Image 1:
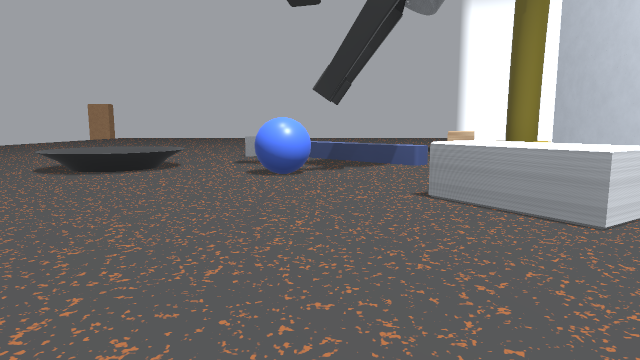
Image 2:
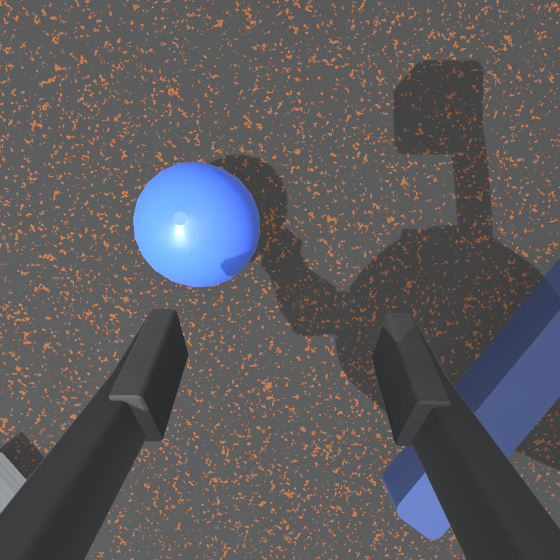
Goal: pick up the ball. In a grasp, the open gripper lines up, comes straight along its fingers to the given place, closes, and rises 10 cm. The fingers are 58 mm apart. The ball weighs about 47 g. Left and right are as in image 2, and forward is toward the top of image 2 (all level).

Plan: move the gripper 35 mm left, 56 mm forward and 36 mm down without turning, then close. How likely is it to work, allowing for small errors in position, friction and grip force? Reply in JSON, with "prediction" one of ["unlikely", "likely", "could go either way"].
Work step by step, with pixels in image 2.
Open fingertips: (123, 176) and (266, 178)
Their height above the table: 37 mm
Way in: clear.
The fingers overlap it by 26 mm from their tips.
Width at the pads: 46 mm
Once gripped, the pads press on it about 25° from head-on.
Weight: about 47 g
Center of mass: (199, 226)
The pads can hold that.
Answer: {"prediction": "likely"}
